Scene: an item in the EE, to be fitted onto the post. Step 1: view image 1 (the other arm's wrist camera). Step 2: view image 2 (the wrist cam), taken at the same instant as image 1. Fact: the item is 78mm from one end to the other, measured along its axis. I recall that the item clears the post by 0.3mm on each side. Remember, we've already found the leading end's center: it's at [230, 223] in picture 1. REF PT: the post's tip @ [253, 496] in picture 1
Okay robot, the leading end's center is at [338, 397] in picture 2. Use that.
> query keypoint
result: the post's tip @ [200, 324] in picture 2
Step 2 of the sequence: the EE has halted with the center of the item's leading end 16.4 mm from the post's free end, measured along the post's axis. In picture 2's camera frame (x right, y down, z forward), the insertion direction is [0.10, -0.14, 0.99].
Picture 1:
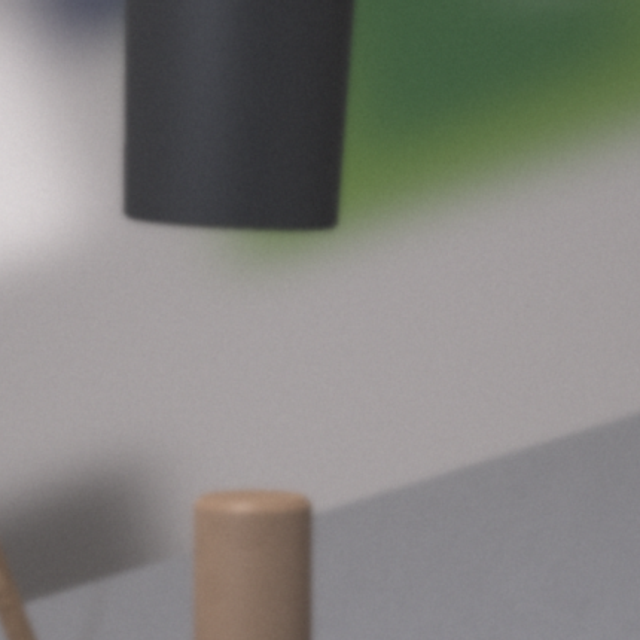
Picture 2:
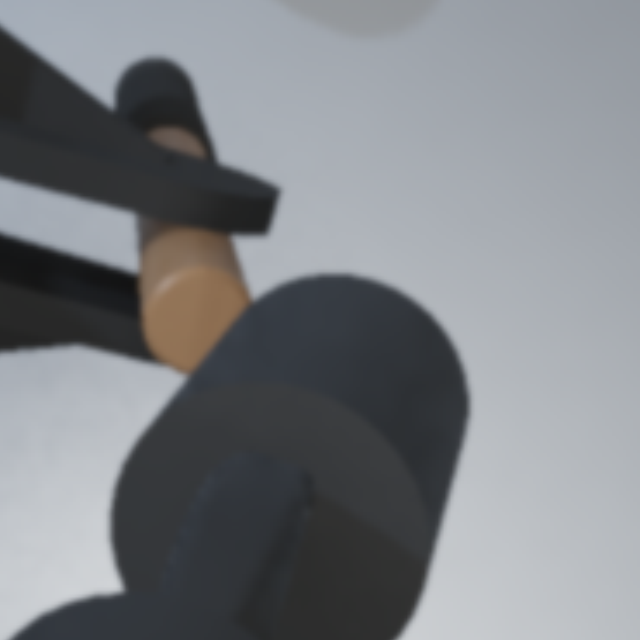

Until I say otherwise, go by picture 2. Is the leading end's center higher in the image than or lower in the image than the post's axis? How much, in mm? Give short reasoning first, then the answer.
Leading end at [338, 397], post at [200, 324]
Gap along the axis ≈ 16.4 mm
Pushed straight on, it lands at [309, 328]
Its miss has a component of 2.2 px down in the image
Scale that way ≈ 16.24 px/mm
Offset = 2.2 / 16.24 = 0.1 mm
=> Lower, 0.1 mm
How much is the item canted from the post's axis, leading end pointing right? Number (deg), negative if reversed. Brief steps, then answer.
Leading end at [338, 397]
30 mm back along its center line: [245, 578]
If it were straight, that would be at [420, 590]
The difference has a component of 173.0 px left
At about 25.78 px/mm, that's 173.0 / 25.78 = 6.7 mm
Its rear end leans asin(6.7 / 30) = 13° that way, so its leading end points right
=> 13
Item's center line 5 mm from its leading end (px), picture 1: [234, 139]
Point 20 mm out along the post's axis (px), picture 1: [253, 138]
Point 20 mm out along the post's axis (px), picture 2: [217, 409]
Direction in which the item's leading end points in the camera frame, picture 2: [0.32, -0.13, 0.94]
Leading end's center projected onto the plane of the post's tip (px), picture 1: [231, 483]
